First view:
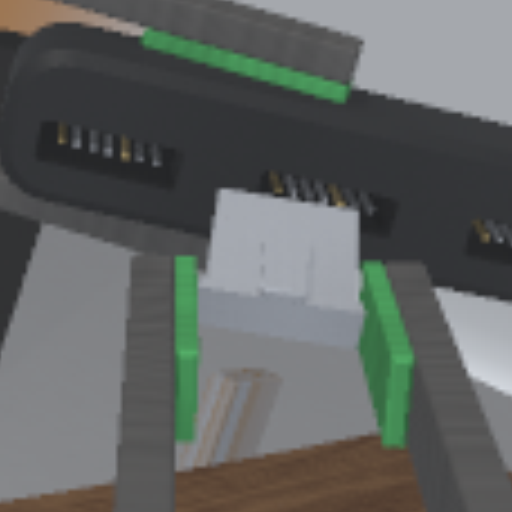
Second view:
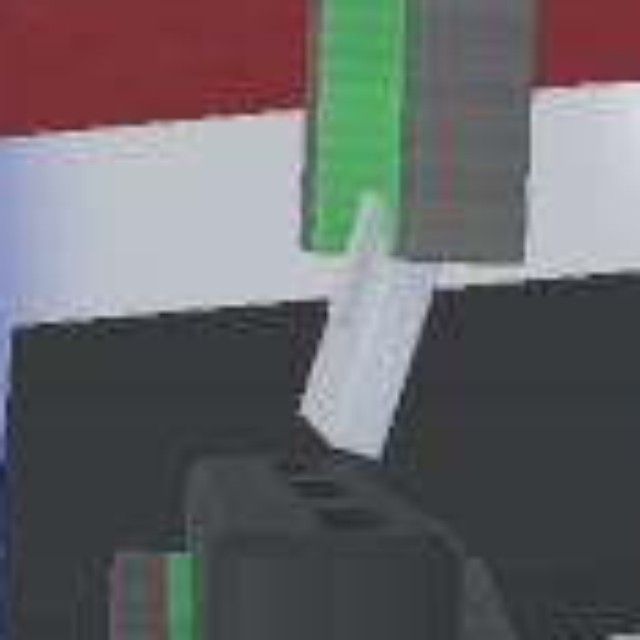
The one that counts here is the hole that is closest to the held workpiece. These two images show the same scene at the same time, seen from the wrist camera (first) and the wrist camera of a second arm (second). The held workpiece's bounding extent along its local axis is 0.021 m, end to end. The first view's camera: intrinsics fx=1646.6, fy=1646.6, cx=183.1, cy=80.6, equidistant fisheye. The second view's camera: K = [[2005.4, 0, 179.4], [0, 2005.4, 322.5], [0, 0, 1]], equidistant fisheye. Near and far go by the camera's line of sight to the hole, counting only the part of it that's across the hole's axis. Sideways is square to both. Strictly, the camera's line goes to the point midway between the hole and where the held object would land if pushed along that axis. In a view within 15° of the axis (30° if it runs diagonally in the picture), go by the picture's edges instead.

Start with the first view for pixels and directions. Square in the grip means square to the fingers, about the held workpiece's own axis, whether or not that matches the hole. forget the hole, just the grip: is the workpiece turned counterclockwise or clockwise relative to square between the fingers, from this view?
clockwise
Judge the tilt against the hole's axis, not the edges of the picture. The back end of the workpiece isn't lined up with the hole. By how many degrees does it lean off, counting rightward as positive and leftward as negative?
-13°
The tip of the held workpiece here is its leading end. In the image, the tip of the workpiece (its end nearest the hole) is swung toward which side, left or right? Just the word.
right
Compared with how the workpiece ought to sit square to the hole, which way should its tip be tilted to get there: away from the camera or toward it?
Away from the camera
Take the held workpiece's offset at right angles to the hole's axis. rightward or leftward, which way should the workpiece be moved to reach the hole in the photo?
rightward
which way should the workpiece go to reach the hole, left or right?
right
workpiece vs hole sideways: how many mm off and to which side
5.0 mm, left
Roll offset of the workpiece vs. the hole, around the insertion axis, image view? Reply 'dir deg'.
ccw 6
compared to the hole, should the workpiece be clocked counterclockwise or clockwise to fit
clockwise
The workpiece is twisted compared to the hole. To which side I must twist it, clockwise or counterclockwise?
Clockwise
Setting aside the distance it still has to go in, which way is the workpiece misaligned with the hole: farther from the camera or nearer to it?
Nearer
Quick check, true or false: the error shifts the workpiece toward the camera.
True
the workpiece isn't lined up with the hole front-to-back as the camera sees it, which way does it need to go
back, away from the camera
